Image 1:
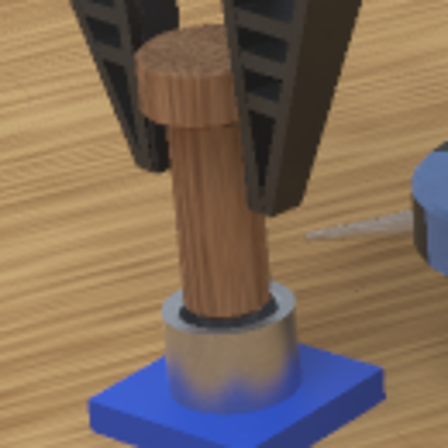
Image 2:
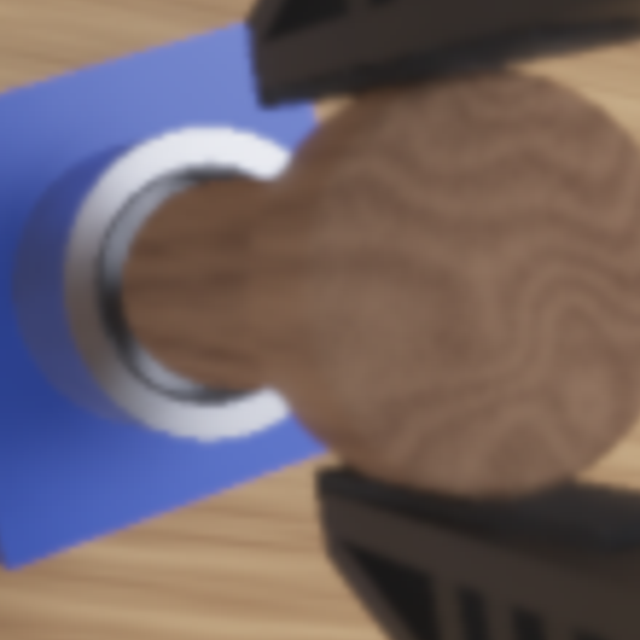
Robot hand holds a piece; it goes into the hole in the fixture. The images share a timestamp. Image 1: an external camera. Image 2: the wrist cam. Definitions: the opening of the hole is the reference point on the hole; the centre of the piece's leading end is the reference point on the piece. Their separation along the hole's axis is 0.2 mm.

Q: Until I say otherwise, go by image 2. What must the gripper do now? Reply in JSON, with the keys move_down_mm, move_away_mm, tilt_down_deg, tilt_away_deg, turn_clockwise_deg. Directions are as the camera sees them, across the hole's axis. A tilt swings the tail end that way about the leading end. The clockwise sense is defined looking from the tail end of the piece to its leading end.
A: {"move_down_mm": 0.0, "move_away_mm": 0.0, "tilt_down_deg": 0, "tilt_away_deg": 0, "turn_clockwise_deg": 0}
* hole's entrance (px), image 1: [228, 305]
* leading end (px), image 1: [227, 304]
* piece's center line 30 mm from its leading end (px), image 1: [211, 114]
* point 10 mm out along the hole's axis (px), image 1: [222, 243]
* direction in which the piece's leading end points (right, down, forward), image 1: [0.11, 0.86, 0.50]
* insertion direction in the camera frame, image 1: [0.11, 0.86, 0.50]
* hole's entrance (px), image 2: [212, 284]
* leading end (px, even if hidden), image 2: [213, 283]
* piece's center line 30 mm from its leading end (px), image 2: [415, 283]
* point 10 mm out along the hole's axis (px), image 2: [269, 284]
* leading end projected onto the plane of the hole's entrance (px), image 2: [212, 283]
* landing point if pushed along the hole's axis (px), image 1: [228, 305]

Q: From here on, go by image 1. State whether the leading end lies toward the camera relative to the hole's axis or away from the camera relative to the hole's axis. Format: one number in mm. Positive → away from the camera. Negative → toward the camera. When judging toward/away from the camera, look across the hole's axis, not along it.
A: 0
